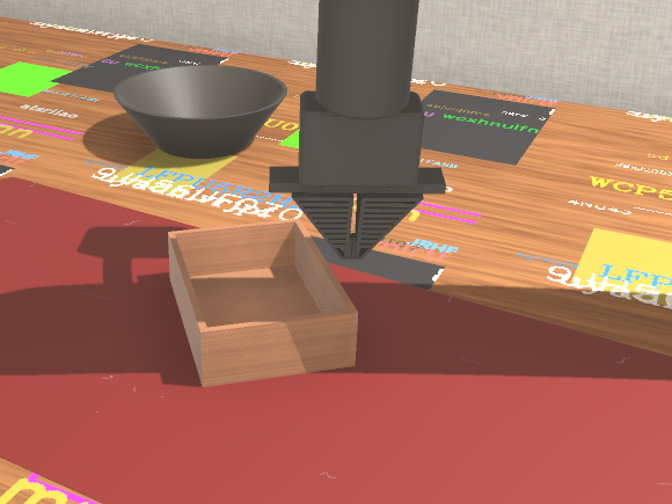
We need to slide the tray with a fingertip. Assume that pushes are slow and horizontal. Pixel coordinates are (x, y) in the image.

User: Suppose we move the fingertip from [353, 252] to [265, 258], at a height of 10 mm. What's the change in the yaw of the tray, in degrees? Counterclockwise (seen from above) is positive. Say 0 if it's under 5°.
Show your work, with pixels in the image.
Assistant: In the image, it goes mostly left.
The center of mass is at [255, 302].
The push's line passes above the center of mass.
Pushing left, above the center of mass, turns it counterclockwise.
Answer: 28
